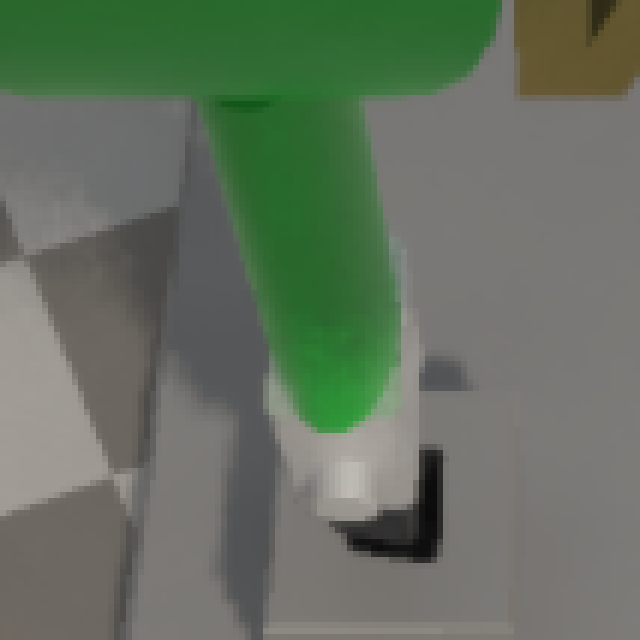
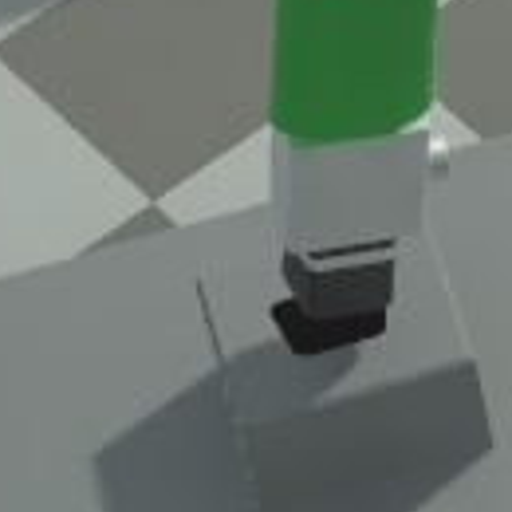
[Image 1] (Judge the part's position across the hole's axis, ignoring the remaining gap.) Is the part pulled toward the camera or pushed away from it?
pulled

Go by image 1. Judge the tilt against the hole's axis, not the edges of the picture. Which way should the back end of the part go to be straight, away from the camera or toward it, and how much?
Away from the camera, 10 degrees.

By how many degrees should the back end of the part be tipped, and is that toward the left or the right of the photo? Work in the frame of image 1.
2°, toward the right.

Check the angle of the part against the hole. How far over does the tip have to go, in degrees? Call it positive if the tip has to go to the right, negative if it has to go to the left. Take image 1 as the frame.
-2°

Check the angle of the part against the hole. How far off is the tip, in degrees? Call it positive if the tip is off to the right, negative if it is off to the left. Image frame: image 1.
+2°

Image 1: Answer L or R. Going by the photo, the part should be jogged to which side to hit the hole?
R

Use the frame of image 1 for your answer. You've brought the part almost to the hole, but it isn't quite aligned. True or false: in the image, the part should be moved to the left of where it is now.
False

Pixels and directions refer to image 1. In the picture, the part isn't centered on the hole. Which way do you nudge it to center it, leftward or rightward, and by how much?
Rightward, 1.1 mm
